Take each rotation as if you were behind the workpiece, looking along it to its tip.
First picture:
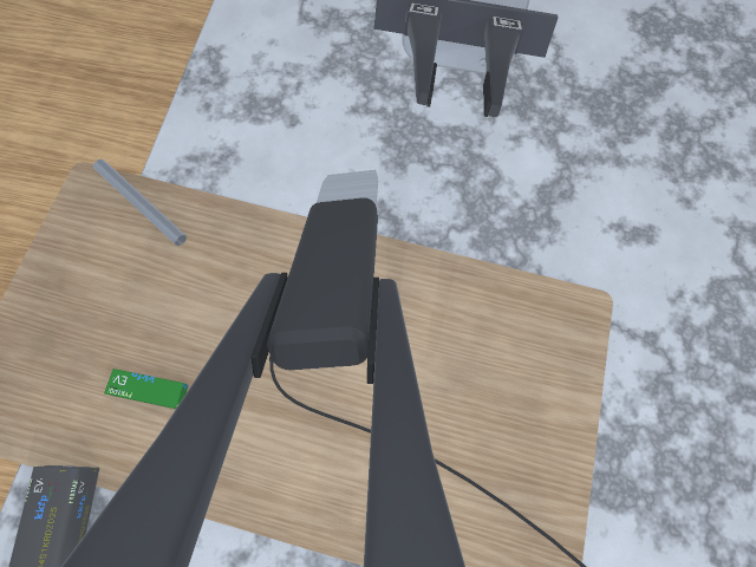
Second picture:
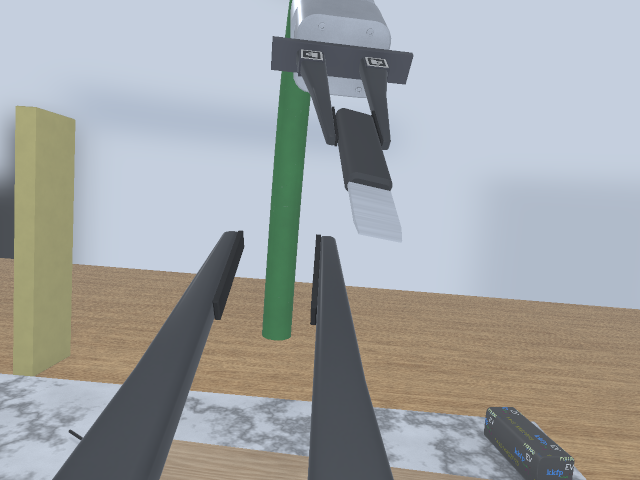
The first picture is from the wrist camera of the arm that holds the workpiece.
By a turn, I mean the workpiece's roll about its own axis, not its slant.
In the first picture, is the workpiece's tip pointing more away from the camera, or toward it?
Away
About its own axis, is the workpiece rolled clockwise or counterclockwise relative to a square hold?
Counterclockwise
